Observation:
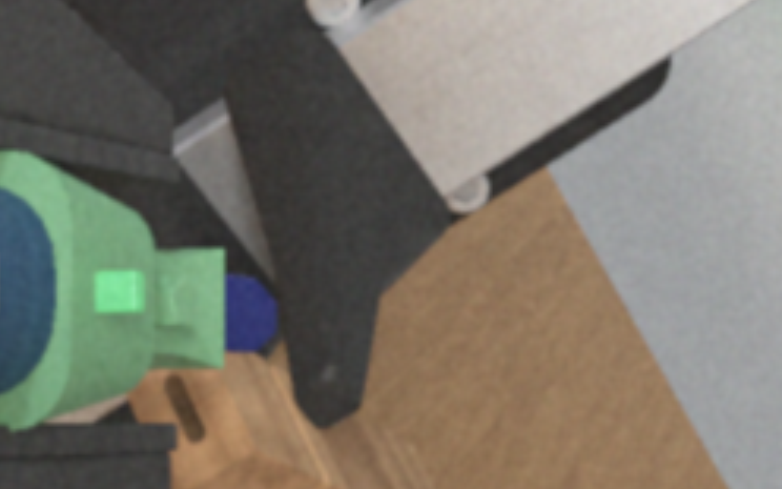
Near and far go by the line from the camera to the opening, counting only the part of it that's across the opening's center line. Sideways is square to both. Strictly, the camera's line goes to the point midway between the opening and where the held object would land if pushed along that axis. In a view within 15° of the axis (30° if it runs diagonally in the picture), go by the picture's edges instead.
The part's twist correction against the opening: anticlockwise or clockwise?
The twist correction is anticlockwise.
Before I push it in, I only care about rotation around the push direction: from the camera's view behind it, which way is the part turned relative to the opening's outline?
Clockwise
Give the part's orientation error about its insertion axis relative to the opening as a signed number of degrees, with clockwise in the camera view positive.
32.7°
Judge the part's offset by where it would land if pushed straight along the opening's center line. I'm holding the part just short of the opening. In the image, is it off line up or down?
up
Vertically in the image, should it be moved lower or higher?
Lower
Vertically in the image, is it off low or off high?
High
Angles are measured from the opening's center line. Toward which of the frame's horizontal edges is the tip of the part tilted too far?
Toward the top edge
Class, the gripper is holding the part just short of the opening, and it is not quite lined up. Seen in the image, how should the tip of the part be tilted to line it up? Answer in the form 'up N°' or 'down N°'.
down 13.8°
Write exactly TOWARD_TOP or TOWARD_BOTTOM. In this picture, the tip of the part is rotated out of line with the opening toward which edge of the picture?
TOWARD_TOP
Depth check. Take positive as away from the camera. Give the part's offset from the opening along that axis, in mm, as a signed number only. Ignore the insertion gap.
-5.3
